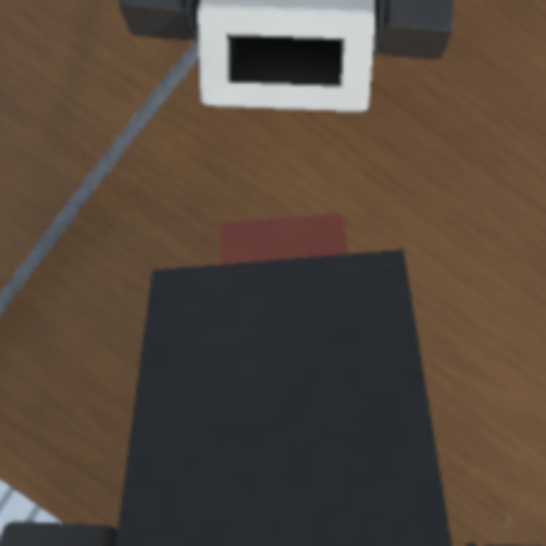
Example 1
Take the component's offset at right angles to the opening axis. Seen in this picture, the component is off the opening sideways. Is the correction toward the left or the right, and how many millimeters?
Toward the left, 2 mm
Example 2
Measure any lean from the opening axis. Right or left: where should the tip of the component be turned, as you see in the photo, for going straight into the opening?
right
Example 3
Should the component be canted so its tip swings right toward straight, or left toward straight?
Right
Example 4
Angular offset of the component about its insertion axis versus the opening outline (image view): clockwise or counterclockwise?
counterclockwise
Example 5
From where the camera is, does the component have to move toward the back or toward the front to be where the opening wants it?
front
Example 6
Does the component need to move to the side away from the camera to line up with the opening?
No
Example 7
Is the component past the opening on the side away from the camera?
Yes
